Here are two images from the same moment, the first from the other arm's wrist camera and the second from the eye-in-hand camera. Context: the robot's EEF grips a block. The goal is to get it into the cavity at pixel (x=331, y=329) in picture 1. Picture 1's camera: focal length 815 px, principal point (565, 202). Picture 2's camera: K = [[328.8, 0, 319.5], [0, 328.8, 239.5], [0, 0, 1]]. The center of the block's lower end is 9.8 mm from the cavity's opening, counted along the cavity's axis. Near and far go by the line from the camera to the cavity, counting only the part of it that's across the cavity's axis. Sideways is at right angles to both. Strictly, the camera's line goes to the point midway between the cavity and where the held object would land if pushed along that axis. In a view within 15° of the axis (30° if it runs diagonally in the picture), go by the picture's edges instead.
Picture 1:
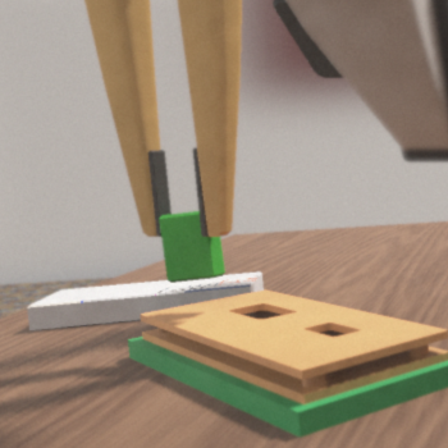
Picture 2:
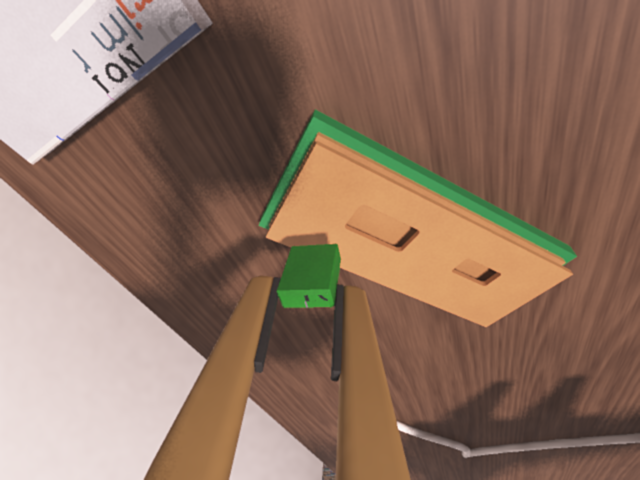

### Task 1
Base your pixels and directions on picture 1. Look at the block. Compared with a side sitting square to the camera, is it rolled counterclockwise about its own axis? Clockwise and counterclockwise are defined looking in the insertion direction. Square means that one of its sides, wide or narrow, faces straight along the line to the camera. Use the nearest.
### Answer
No

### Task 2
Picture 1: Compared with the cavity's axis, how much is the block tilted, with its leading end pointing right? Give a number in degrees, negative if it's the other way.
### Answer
2

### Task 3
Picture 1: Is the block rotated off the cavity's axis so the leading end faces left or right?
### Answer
Right

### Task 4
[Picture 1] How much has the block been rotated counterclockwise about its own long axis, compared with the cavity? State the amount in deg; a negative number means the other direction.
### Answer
39

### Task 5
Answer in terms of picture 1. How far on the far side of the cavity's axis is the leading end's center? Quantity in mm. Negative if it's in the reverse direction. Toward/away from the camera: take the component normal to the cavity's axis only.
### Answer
48.3

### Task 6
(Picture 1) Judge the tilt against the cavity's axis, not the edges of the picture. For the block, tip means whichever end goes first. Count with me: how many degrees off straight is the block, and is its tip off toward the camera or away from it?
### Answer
5 degrees, toward the camera.

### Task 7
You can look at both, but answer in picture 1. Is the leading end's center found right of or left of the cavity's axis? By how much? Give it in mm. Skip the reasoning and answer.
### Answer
Left, 33.6 mm

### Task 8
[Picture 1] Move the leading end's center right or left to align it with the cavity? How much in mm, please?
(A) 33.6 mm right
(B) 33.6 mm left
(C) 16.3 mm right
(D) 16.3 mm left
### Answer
A

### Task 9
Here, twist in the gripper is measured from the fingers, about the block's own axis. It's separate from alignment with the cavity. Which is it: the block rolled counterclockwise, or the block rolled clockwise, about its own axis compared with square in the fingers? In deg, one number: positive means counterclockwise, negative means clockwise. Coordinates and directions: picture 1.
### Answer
17
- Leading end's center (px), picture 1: (196, 279)
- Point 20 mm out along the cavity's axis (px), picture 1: (325, 253)
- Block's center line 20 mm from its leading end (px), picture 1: (188, 213)
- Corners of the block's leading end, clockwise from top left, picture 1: (169, 283), (180, 280), (223, 276), (213, 278)
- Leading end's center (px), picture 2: (316, 251)
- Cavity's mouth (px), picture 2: (476, 272)
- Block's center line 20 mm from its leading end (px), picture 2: (304, 300)
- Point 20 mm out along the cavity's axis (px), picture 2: (493, 320)
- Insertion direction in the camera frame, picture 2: [0.08, -0.67, 0.73]
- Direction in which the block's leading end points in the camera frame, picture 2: [0.15, -0.63, 0.76]
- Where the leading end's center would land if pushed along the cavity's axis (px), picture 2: (319, 230)
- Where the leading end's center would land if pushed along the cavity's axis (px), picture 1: (200, 311)
